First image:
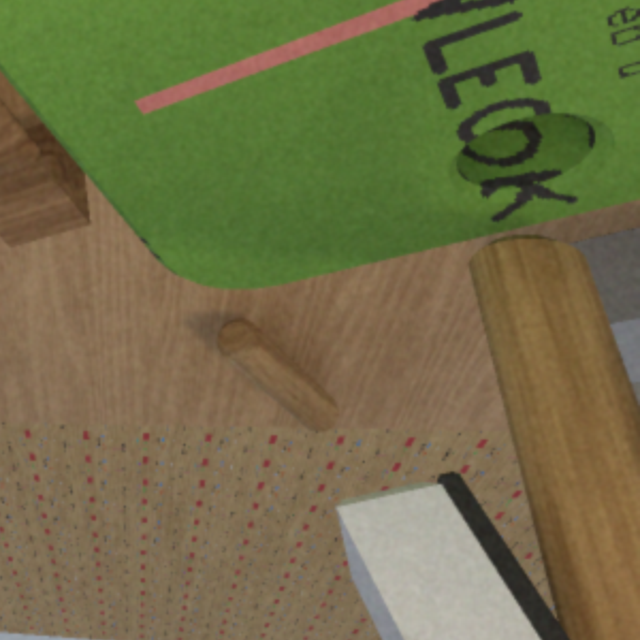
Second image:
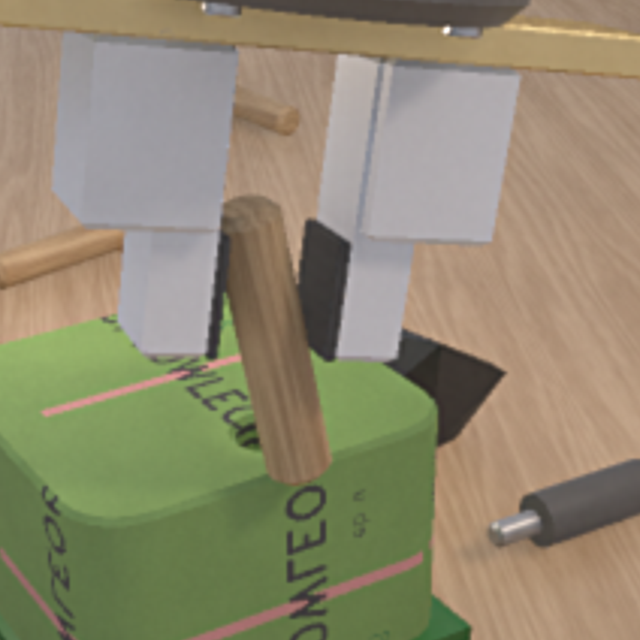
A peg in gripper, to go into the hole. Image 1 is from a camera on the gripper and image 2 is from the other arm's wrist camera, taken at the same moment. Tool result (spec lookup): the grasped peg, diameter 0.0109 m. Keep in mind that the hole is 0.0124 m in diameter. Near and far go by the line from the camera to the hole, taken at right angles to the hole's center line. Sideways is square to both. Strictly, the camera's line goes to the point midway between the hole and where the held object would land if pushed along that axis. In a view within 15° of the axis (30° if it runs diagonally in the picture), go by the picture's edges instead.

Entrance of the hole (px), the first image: (529, 160)
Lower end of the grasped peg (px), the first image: (522, 251)
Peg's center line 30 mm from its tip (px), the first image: (604, 524)
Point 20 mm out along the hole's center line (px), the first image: (636, 331)
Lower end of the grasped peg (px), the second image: (300, 472)
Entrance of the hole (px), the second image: (270, 431)
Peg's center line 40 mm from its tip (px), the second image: (254, 255)
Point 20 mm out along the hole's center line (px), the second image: (267, 326)
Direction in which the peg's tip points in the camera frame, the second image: [0.21, 0.81, 0.54]
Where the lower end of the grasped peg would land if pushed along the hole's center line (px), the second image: (300, 476)
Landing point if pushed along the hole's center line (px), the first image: (518, 246)
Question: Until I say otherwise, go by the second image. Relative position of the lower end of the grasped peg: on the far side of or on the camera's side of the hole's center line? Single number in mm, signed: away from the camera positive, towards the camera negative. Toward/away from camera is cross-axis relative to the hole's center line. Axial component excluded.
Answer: -16
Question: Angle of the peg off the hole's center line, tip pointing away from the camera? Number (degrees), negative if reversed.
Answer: 3
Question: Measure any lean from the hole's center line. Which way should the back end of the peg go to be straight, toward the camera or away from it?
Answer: Away from the camera, by 3°.
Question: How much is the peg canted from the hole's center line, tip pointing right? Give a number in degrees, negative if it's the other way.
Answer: 9
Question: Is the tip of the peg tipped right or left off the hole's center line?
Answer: Right
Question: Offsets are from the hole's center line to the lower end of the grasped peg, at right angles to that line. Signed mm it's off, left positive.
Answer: -5 mm
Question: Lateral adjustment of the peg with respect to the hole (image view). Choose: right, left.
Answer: Left
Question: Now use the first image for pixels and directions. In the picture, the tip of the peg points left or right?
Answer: right
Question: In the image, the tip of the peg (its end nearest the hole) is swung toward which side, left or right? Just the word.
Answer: right
